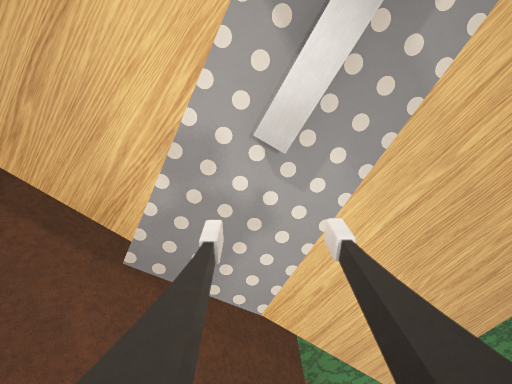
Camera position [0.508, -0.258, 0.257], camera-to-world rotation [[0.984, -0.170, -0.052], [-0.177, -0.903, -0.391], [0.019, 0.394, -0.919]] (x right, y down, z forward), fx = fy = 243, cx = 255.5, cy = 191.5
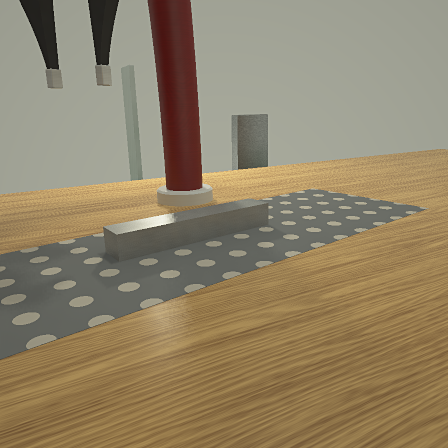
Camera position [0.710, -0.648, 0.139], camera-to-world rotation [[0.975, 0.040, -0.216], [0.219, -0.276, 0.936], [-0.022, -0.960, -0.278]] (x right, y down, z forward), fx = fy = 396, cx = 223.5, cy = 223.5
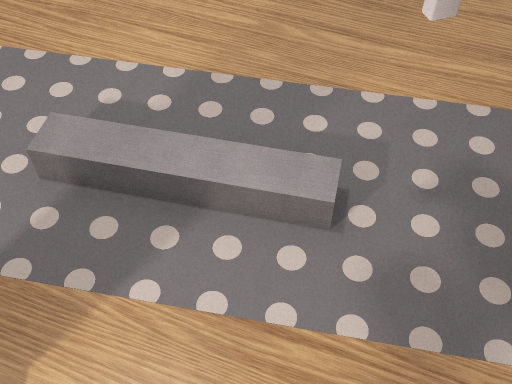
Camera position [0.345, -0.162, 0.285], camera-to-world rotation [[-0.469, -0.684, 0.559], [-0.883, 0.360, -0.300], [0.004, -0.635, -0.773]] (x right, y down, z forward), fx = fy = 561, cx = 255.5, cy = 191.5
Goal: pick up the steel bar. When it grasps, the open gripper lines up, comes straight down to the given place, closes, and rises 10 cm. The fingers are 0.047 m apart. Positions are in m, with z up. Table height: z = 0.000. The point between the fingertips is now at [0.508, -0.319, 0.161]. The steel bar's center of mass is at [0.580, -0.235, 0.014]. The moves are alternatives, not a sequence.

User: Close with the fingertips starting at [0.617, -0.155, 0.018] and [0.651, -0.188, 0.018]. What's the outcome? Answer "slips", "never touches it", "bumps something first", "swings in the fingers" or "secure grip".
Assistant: swings in the fingers

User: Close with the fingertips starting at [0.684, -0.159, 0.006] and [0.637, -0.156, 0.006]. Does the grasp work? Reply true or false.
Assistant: false

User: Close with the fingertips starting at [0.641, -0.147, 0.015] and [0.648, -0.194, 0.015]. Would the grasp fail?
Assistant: Yes.

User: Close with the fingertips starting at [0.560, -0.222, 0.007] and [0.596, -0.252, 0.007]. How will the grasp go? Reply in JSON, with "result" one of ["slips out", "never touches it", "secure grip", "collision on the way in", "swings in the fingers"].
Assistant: {"result": "secure grip"}

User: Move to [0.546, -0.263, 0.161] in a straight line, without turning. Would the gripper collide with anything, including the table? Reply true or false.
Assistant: false

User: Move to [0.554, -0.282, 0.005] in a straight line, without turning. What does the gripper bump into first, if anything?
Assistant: The steel bar
